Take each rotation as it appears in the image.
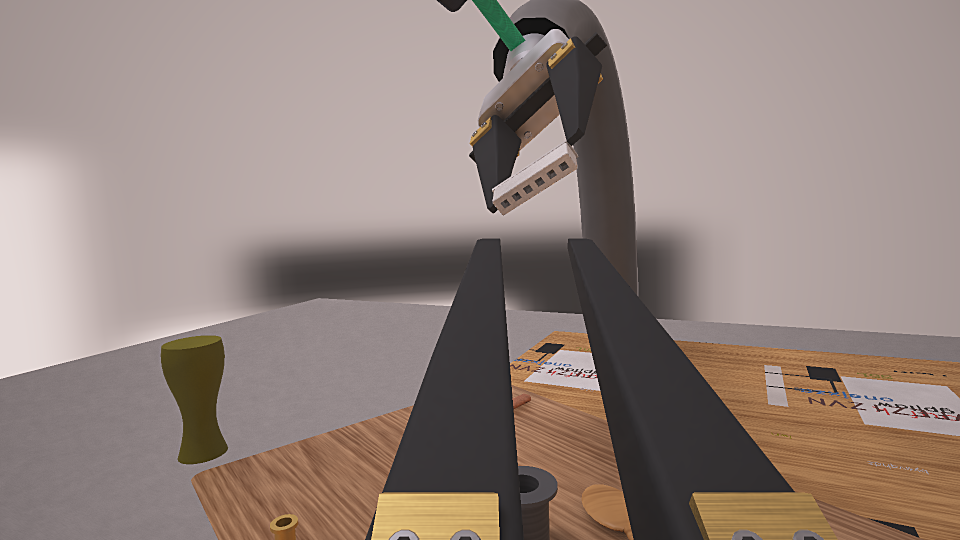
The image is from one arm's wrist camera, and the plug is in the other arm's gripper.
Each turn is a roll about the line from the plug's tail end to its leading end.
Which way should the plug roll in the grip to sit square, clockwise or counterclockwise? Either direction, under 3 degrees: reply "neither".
counterclockwise
